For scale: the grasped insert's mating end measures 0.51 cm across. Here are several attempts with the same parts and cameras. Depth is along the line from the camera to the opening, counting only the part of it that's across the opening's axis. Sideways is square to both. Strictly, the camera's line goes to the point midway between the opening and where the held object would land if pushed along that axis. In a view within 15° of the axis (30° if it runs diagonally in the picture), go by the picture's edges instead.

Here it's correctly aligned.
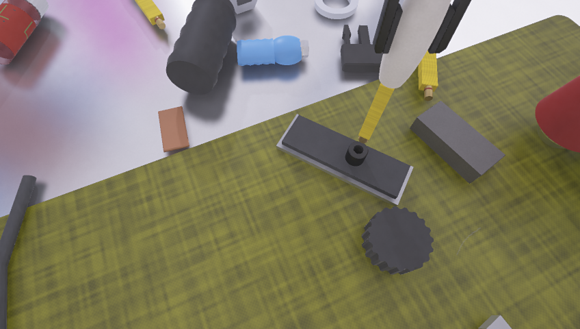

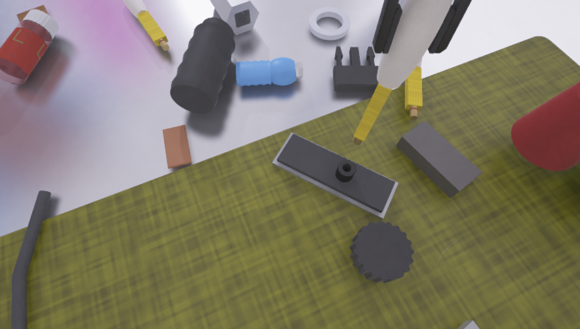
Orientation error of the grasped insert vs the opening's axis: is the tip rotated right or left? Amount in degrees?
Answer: Left, 2°
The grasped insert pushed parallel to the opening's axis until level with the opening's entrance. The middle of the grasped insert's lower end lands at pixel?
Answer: (346, 165)
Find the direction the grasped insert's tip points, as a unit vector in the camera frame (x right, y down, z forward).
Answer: [-0.05, 0.45, 0.89]
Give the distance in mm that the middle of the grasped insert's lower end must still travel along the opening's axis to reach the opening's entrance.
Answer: 28.8 mm

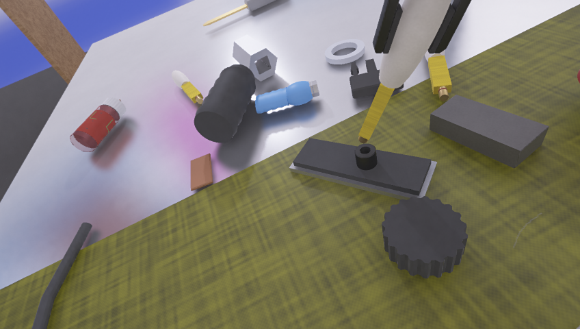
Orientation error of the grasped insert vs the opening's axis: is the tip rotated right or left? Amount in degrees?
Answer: Left, 18°
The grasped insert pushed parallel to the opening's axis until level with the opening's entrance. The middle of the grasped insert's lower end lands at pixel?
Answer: (364, 147)
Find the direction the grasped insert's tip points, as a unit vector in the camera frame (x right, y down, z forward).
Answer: [0.00, 0.44, 0.90]
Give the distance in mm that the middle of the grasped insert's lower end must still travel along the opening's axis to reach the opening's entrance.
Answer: 5.6 mm

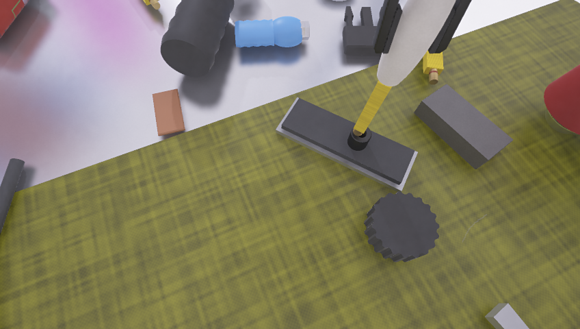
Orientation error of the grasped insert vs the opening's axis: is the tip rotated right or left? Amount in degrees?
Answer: Left, 3°
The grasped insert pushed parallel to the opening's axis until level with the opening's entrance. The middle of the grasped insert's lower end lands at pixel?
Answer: (357, 133)
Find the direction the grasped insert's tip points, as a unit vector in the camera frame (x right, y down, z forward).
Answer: [-0.04, 0.37, 0.93]
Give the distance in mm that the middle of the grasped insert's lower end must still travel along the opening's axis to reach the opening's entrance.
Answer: 1.3 mm

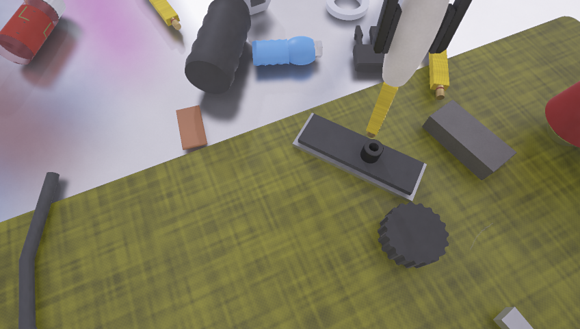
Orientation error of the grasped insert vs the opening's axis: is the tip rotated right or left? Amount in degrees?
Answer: Right, 2°
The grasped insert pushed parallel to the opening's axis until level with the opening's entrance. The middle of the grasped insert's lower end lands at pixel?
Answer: (364, 147)
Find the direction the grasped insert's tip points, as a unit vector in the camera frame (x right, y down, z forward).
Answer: [0.07, 0.38, 0.92]
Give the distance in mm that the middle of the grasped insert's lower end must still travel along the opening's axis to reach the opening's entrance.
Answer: 14.5 mm
